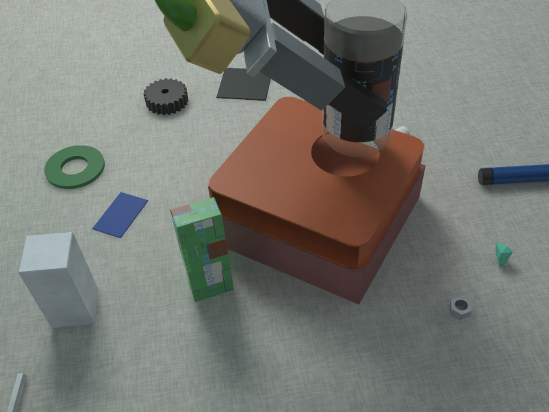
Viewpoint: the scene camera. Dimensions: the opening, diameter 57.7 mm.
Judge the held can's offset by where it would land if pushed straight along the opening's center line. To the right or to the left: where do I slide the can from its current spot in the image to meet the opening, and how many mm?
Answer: To the left, 8.5 mm

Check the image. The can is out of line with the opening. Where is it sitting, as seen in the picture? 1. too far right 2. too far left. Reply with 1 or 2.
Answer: 1

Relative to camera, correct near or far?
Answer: Near

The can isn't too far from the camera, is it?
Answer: Yes, it is.

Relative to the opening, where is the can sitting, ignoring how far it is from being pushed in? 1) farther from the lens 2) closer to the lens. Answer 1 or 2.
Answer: 1
